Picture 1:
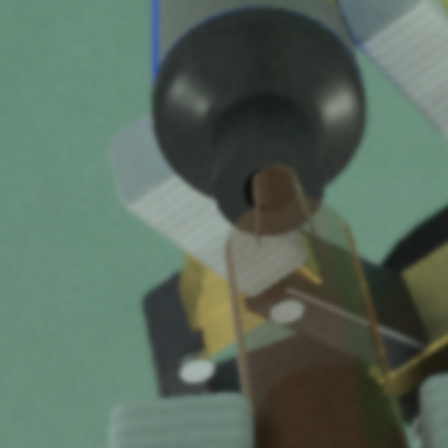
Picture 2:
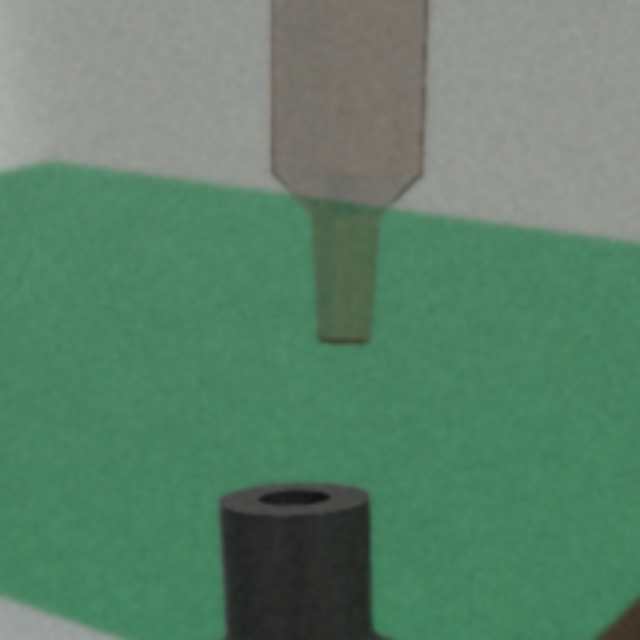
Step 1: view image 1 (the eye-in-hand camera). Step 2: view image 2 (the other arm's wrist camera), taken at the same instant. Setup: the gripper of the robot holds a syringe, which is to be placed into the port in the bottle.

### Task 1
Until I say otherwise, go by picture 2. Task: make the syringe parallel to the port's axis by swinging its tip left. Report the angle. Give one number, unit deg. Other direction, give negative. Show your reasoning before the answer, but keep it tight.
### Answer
Tip at (344, 341)
20 mm back along its center line: (348, 64)
If it were straight, that would be at (336, 64)
The difference has a component of 11.8 px right
At about 13.69 px/mm, that's 11.8 / 13.69 = 0.9 mm
Its rear end leans asin(0.9 / 20) = 3° that way, so its tip points left
=> -3
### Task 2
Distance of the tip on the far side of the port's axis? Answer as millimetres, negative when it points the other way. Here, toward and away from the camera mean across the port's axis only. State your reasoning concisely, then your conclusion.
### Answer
Picture 2: tip at (344, 341), port at (294, 498)
Picture 1: tip at (275, 182), port at (269, 190)
Let g be the gap along the axis, d the offset away from picture 2's camera, and s the offset to the right in picture 2
s ≈ 4.2 mm
In picture 2 it looks 11.9 mm out along the axis: 0.98 g + 0.21 d = 11.9
In picture 1 it looks -0.6 mm out along the axis: 0.53 g - 0.74 d - 0.41 s = -0.6
Solving: g = 10.8 mm, d = 6.2 mm
=> 6.2
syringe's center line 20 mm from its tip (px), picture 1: (299, 302)
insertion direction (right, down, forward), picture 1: [-0.14, -0.54, 0.83]
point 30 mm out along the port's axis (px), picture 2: (278, 71)
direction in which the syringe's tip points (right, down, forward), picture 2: [-0.02, 0.96, 0.29]
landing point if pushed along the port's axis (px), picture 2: (347, 479)
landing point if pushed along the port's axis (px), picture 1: (268, 126)
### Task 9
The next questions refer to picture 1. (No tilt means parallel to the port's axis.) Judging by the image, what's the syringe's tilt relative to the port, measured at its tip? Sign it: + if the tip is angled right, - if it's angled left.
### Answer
-2°
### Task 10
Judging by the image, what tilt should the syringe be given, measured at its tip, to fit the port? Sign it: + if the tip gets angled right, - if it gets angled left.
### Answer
2°
